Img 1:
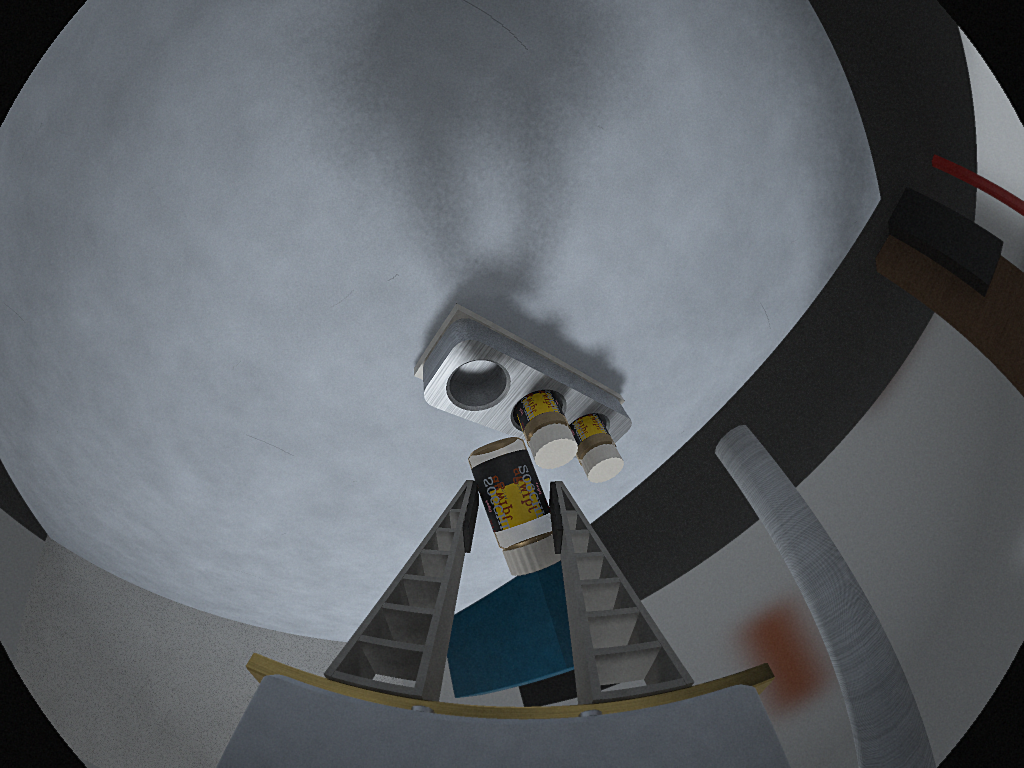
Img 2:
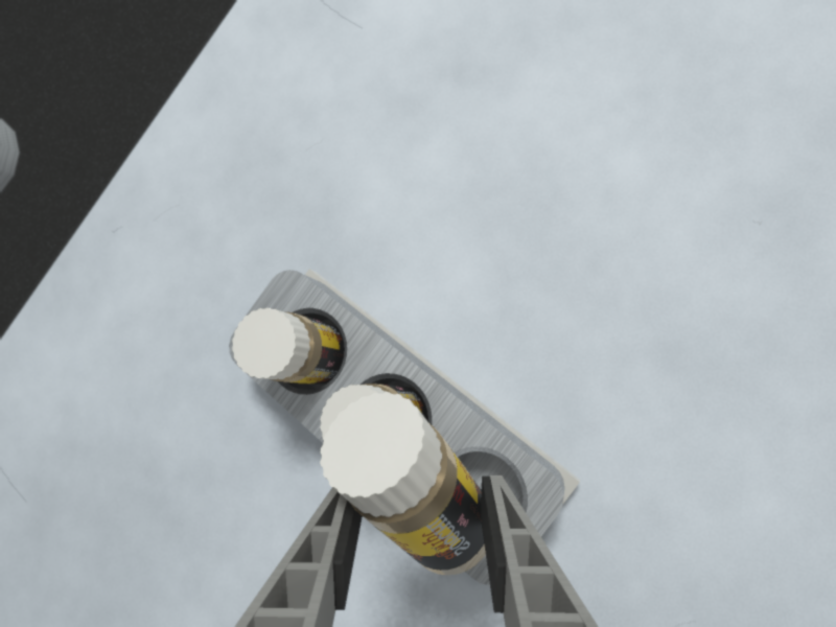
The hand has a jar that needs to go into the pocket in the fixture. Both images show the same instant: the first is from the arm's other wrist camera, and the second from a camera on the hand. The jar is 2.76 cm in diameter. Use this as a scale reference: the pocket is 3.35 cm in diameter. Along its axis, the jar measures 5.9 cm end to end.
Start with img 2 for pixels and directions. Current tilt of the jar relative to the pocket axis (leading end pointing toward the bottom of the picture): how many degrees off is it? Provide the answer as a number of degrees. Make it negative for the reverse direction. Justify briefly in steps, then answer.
Leading end at [453, 528]
50 mm back along its center line: [386, 458]
If it were straight, that would be at [407, 577]
The difference has a component of 111.1 px toward the top of the picture
At about 4.51 px/mm, that's 111.1 / 4.51 = 24.6 mm
Its rear end leans asin(24.6 / 50) = 29° that way, so its leading end points toward the bottom of the picture
=> 29

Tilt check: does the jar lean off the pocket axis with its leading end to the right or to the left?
Right
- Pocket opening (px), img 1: [478, 386]
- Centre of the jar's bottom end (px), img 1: [494, 446]
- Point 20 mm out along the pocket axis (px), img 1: [484, 409]
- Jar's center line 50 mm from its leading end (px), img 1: [531, 547]
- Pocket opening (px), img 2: [478, 496]
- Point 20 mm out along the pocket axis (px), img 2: [469, 505]
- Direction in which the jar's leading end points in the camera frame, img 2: [0.36, 0.60, 0.71]
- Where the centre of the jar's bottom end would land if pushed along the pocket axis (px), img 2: [478, 501]
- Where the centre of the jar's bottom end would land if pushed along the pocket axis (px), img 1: [478, 383]

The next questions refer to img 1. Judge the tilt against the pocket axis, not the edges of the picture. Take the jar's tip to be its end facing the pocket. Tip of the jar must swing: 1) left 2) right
2

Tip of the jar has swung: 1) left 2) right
1
